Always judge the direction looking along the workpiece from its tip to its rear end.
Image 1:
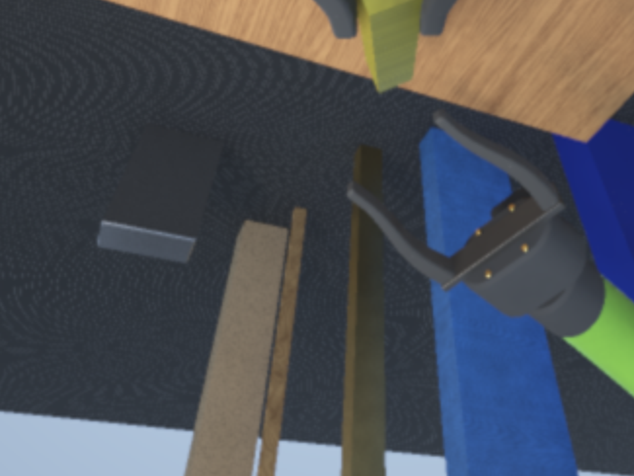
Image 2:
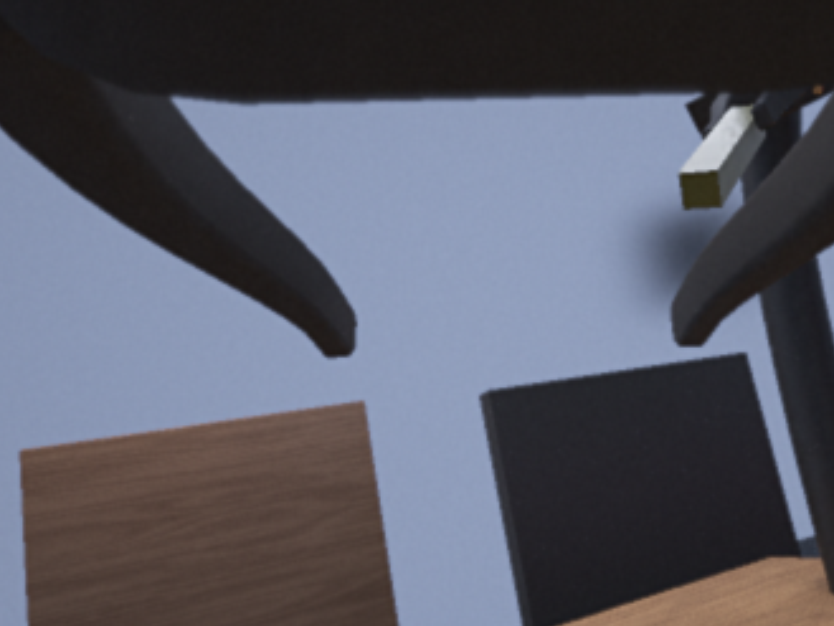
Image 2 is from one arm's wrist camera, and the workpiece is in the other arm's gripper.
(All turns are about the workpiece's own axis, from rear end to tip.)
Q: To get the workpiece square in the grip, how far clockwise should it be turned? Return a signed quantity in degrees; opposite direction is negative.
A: -20

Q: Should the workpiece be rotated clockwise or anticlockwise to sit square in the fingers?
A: anticlockwise
